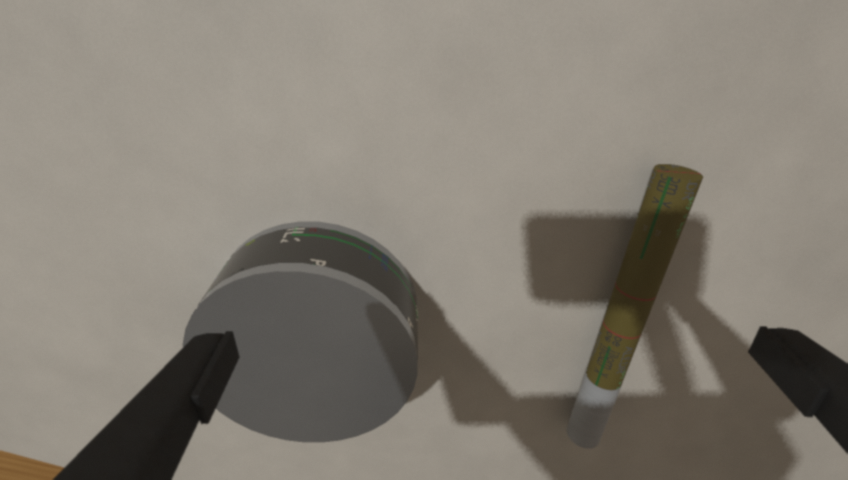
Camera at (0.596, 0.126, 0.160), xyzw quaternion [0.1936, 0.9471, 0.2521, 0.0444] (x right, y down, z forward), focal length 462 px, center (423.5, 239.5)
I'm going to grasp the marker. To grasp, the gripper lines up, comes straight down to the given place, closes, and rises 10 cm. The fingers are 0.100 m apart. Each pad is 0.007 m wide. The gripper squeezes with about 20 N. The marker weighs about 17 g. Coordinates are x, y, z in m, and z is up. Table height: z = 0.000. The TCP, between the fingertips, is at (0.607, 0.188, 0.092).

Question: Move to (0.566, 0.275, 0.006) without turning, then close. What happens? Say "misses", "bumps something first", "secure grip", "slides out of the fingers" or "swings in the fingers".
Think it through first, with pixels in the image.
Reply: Open fingertips: (504, 317) and (737, 315)
Their height above the table: 0.006 m
Way in: clear.
The fingers overlap it by 0.010 m from their tips.
Width at the pads: 0.015 m
Once gripped, the pads press on it head-on.
Weight: about 17 g
Center of mass: (622, 326), 0.004 m horizontally from the middle of where it's gripped
The pads can hold that.
Answer: secure grip

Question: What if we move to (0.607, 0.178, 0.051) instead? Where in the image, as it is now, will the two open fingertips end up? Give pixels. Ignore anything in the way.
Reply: (268, 207) and (651, 204)

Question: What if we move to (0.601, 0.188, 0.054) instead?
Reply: (304, 236) and (683, 233)
